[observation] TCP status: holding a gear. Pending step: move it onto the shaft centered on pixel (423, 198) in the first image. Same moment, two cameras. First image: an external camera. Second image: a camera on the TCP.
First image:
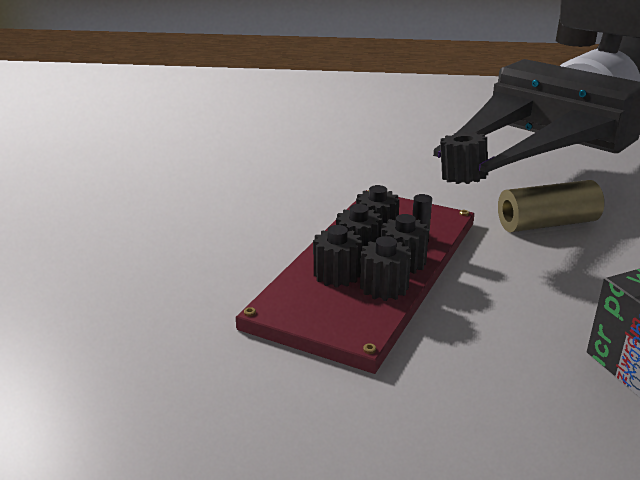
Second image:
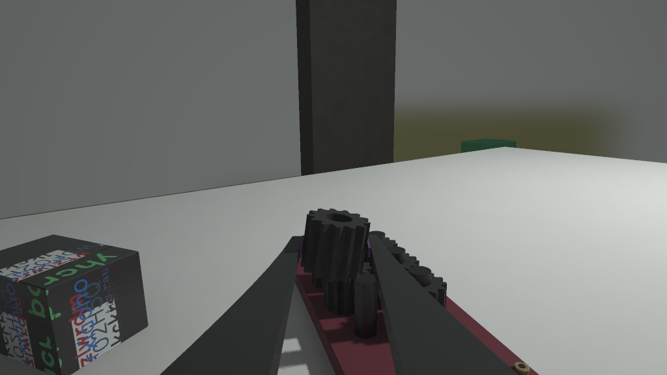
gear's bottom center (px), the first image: [464, 176]
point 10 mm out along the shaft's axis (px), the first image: [424, 182]
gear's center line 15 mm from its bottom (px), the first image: [463, 151]
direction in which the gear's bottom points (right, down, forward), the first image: [0.12, 0.90, 0.41]
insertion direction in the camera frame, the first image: [0.00, 0.87, 0.50]
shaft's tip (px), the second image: [365, 278]
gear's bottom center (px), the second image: [331, 268]
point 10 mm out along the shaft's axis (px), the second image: [366, 258]
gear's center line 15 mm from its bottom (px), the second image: [336, 235]
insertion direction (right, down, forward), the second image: [0.01, 0.97, 0.23]
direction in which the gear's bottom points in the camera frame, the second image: [-0.14, 0.97, 0.21]
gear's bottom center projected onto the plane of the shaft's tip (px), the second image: [331, 296]
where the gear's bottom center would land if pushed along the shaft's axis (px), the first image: [462, 196]
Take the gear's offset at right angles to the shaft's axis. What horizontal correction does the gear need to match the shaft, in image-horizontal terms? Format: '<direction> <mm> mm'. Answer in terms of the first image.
left 23.1 mm
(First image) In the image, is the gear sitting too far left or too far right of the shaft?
Right
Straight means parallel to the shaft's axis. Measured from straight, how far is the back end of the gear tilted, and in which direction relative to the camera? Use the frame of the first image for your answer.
4°, away from the camera
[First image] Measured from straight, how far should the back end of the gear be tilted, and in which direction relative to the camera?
4°, toward the camera
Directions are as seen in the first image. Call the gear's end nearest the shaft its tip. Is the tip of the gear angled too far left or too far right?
Too far right
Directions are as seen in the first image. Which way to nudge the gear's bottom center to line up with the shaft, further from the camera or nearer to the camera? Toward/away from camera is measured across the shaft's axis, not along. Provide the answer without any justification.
nearer
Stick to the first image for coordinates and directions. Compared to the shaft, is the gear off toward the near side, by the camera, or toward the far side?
Toward the far side, 6.3 mm.
